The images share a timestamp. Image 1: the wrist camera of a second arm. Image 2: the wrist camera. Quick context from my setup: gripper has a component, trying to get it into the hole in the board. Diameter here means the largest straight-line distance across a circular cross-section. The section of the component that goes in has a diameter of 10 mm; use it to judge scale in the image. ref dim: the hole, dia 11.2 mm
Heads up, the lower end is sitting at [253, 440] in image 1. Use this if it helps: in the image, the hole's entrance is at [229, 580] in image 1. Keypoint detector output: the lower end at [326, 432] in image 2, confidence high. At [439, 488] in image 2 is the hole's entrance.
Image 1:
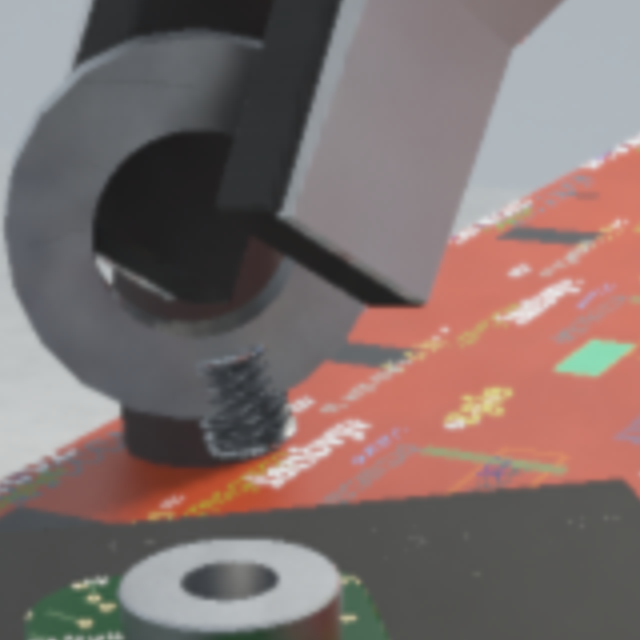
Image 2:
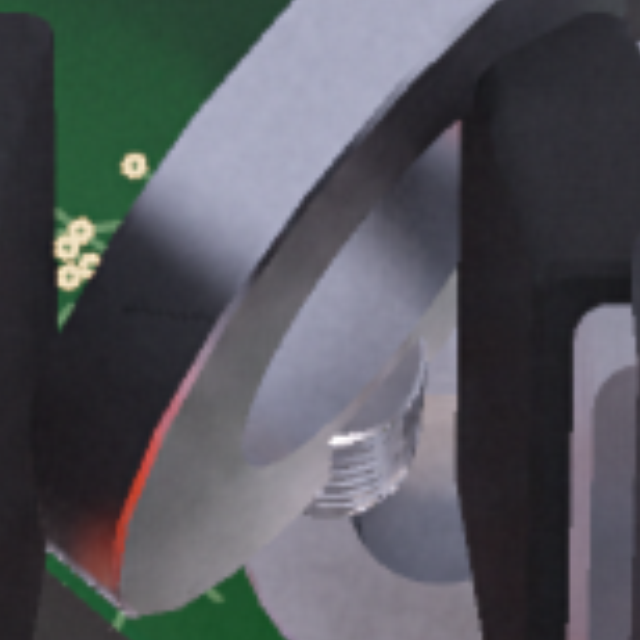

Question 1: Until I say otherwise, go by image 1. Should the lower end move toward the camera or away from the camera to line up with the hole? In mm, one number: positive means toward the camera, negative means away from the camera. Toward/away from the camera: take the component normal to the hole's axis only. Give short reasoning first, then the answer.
Lower end at [253, 440], hole at [229, 580]
Gap along the axis ≈ 17.6 mm
Pushed straight in, it lands at [261, 590]
Its miss has a component of 11.4 px toward the camera
Scale that way ≈ 3.63 px/mm
Offset = 11.4 / 3.63 = 3.1 mm
Final answer: -3.1
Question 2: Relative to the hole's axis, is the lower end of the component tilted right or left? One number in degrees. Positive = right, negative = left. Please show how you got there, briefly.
Lower end at [253, 440]
30 mm back along its center line: [175, 167]
If it were straight, that would be at [240, 155]
The difference has a component of 64.9 px left
At about 10.02 px/mm, that's 64.9 / 10.02 = 6.5 mm
Its rear end leans asin(6.5 / 30) = 13° that way, so its lower end points right
Final answer: +13
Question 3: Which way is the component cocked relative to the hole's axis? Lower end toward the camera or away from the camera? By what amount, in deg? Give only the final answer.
Away, 1°
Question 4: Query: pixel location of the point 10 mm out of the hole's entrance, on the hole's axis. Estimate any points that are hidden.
[225, 497]
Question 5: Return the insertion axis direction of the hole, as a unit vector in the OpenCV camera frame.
[0.04, 0.90, 0.43]
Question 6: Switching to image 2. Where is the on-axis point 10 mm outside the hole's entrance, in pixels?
[425, 454]
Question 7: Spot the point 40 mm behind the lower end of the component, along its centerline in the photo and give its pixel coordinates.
[346, 74]
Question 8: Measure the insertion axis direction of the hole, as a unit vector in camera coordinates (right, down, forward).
[0.14, 0.40, 0.90]
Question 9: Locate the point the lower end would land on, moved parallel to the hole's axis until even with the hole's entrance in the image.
[361, 493]
